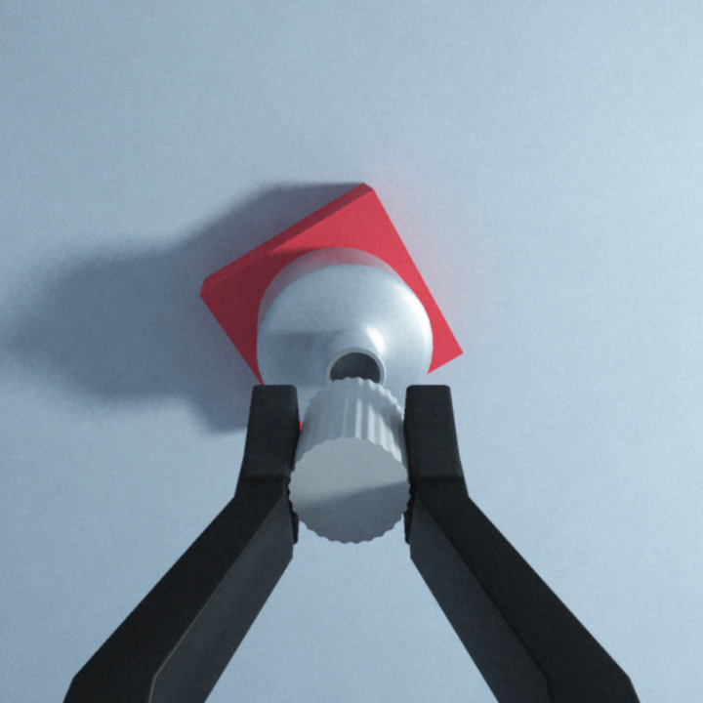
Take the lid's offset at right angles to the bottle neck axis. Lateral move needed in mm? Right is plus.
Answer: 4 mm
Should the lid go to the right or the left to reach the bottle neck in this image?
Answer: The right
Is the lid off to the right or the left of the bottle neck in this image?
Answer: The left
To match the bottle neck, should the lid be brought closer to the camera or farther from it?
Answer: Closer
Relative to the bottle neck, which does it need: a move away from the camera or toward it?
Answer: toward
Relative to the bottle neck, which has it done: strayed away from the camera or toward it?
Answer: away
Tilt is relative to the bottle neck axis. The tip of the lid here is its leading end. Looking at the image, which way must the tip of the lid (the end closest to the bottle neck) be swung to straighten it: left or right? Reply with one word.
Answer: left
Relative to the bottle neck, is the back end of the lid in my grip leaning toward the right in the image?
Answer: No
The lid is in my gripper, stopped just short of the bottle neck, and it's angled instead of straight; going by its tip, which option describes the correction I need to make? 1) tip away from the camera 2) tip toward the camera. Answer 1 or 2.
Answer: 2
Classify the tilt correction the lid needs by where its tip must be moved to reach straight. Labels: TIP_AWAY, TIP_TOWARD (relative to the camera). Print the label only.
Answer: TIP_TOWARD
